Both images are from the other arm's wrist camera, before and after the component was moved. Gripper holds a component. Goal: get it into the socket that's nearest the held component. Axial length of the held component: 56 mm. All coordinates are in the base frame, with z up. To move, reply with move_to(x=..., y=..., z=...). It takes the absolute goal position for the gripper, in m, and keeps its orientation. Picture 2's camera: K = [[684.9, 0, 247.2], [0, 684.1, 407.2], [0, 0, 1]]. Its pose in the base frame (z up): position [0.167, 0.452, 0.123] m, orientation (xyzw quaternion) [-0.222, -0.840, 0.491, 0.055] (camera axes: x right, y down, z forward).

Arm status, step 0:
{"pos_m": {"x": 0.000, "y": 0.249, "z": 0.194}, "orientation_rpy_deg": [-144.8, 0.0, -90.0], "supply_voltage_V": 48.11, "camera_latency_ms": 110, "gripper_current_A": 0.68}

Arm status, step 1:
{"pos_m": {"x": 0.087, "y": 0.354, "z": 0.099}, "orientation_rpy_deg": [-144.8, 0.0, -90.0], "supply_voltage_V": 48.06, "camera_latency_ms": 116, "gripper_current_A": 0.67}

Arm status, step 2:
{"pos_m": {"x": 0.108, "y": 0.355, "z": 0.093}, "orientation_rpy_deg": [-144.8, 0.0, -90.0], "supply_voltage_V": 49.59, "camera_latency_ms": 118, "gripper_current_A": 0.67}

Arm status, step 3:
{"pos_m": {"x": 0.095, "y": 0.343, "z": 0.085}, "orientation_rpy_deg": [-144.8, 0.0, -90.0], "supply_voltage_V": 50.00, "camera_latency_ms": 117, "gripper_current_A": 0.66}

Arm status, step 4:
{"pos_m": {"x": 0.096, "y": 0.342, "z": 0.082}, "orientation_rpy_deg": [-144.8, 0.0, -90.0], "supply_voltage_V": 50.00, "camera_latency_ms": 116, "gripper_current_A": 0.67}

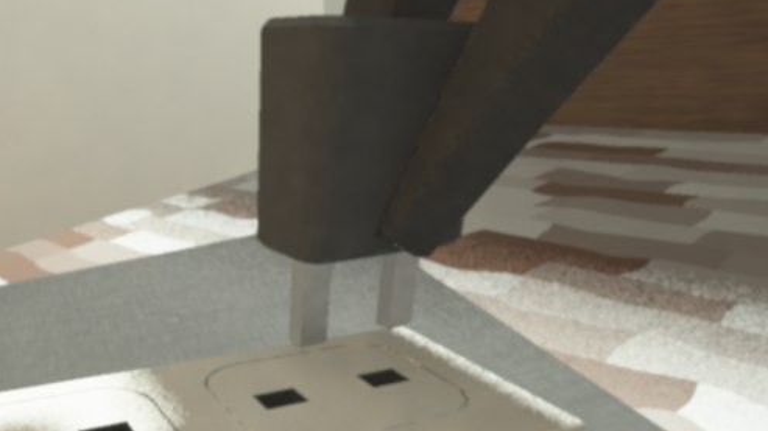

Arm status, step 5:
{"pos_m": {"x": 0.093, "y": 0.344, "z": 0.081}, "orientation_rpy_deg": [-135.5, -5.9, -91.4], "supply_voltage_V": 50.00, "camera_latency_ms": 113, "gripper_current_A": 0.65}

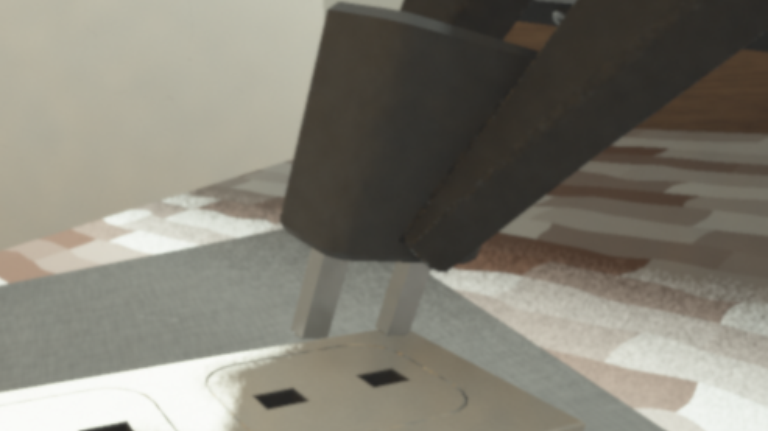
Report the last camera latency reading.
113 ms
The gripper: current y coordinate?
0.344
